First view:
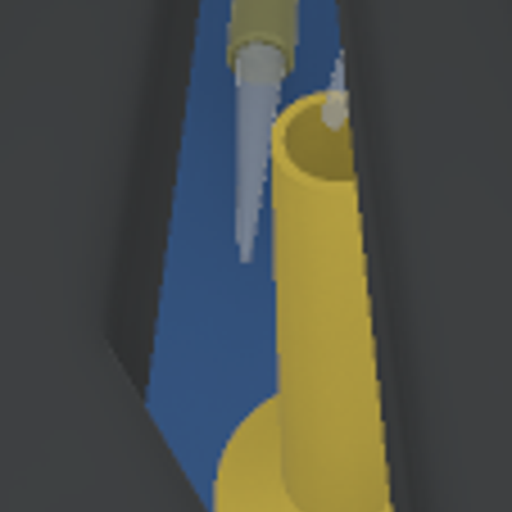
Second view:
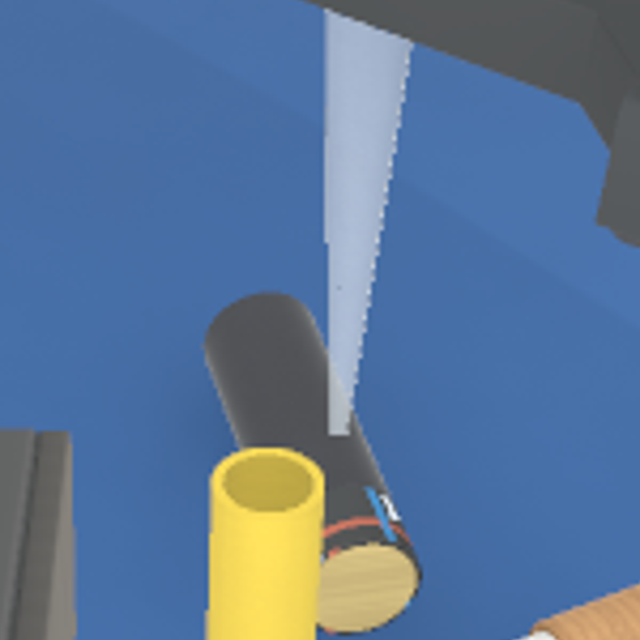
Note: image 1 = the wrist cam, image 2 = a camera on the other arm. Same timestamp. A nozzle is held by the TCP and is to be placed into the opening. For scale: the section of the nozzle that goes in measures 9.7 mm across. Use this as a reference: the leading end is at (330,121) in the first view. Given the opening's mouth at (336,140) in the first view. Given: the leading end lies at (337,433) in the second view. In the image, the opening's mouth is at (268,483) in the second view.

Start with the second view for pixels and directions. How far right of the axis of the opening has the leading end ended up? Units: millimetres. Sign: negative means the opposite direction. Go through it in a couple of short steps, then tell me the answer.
Leading end at (337,433), opening at (268,483)
Gap along the axis ≈ 10.7 mm
Pushed straight in, it lands at (333,507)
Its miss has a component of 66.1 px right
Scale that way ≈ 8.86 px/mm
Offset = 66.1 / 8.86 = 7.5 mm
Final answer: 7.5
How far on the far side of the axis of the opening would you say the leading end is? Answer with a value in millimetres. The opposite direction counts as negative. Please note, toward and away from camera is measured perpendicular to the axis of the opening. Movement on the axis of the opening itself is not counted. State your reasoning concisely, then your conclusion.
The second view: leading end at (337,433), opening at (268,483)
The first view: leading end at (330,121), opening at (336,140)
Let g be the gap along the axis, d the offset away from the second view's camera, and s the offset to the right in the second view
s ≈ 7.5 mm
In the second view it looks 5.8 mm out along the axis: 0.77 g + 0.64 d - 0.01 s = 5.8
In the first view it looks -0.5 mm across the axis (right is positive): 0.93 d + 0.38 s = -0.5
Solving: g = 10.6 mm, d = -3.6 mm
Final answer: -3.6
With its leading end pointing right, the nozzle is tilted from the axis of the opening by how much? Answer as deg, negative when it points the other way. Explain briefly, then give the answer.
Leading end at (337,433)
30 mm back along its center line: (358,166)
If it were straight, that would be at (352,207)
The difference has a component of 5.2 px right
At about 9.58 px/mm, that's 5.2 / 9.58 = 0.5 mm
Its rear end leans asin(0.5 / 30) = 1° that way, so its leading end points left
Final answer: -1
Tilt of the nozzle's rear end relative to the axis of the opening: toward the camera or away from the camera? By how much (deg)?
away, 21 deg
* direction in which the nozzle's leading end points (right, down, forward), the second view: [-0.03, 0.93, 0.36]
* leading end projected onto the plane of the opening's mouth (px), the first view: (331,207)
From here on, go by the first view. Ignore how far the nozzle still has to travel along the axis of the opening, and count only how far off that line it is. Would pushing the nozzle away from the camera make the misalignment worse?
No
